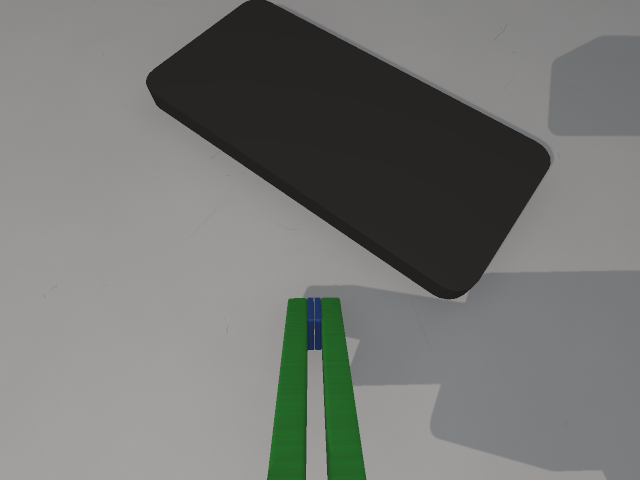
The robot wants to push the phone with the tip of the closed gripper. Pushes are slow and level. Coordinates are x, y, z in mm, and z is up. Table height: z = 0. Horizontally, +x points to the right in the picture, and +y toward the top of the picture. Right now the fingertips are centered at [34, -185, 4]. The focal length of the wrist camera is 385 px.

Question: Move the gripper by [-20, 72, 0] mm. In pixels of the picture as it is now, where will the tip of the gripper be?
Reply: [266, 141]

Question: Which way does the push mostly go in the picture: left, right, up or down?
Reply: up

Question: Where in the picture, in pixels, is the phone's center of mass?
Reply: [337, 123]

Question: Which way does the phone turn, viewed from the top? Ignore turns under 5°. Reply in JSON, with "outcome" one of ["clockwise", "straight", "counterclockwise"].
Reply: {"outcome": "clockwise"}

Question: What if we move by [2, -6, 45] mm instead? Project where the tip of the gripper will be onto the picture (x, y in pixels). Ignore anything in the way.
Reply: [320, 288]

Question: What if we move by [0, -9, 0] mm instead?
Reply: [314, 338]

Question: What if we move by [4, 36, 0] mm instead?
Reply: [324, 217]

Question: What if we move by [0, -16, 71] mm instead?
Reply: [311, 290]
